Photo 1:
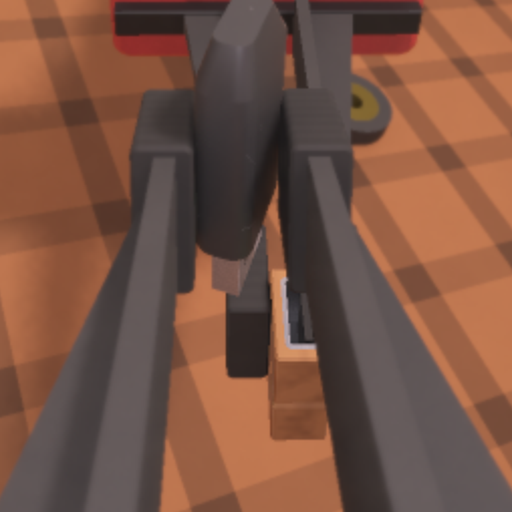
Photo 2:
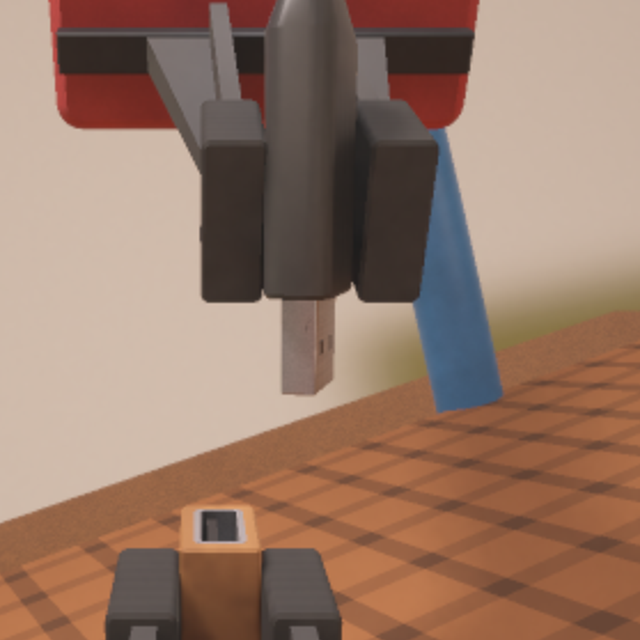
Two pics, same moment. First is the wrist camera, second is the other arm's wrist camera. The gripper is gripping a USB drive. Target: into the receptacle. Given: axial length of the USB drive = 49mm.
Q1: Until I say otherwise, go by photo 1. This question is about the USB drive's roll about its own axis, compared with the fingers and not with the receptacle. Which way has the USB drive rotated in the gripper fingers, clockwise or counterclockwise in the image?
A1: Clockwise
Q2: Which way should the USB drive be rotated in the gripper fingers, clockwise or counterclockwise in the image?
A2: Counterclockwise
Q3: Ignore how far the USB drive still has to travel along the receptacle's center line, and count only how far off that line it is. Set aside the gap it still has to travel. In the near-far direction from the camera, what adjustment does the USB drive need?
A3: Move it farther from the camera.
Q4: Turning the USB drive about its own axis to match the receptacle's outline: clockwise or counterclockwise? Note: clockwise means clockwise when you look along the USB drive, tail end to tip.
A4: Counterclockwise
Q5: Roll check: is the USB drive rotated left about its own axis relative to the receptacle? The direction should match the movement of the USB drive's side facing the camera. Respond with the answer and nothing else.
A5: Yes
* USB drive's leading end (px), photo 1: [236, 261]
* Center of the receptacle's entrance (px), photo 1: [301, 311]
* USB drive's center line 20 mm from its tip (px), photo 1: [239, 174]
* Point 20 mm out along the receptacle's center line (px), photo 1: [308, 236]
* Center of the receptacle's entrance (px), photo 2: [219, 525]
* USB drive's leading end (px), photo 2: [308, 387]
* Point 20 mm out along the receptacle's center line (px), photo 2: [220, 374]
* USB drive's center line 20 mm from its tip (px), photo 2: [310, 230]
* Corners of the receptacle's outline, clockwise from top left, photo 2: [200, 511], [235, 511], [239, 541], [200, 541]
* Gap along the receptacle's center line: 17.7 mm
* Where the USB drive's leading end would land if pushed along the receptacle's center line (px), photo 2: [304, 518]
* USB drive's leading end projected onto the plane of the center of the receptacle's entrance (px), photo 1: [235, 328]
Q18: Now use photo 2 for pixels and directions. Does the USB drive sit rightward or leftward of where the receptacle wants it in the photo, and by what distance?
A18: Rightward, 11.2 mm
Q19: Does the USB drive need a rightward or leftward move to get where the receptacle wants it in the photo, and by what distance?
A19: Leftward, 11.2 mm
